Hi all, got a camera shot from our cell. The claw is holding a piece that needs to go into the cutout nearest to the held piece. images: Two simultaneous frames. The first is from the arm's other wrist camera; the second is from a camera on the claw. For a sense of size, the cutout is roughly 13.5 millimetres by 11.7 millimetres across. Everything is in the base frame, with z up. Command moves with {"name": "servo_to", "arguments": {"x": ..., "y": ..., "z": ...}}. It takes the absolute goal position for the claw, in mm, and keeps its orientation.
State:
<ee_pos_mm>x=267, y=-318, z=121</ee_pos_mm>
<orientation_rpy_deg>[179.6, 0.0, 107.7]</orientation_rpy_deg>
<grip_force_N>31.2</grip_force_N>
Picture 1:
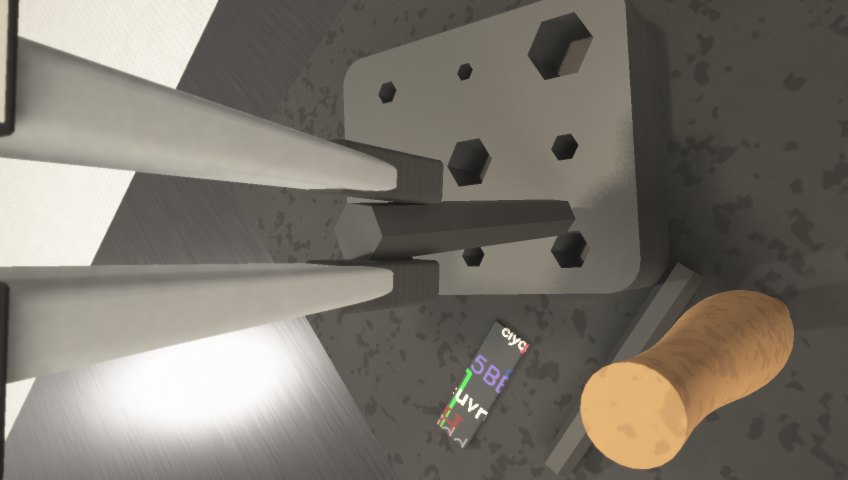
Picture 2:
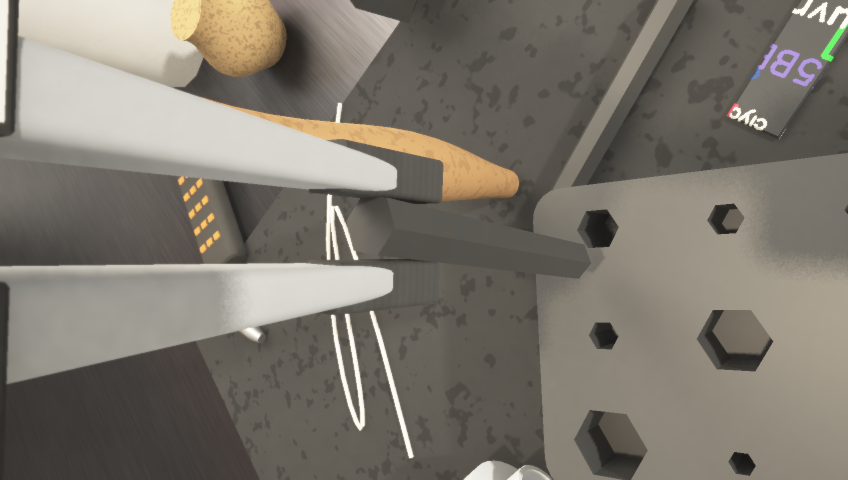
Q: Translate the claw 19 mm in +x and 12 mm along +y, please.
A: {"name": "servo_to", "arguments": {"x": 286, "y": -306, "z": 121}}
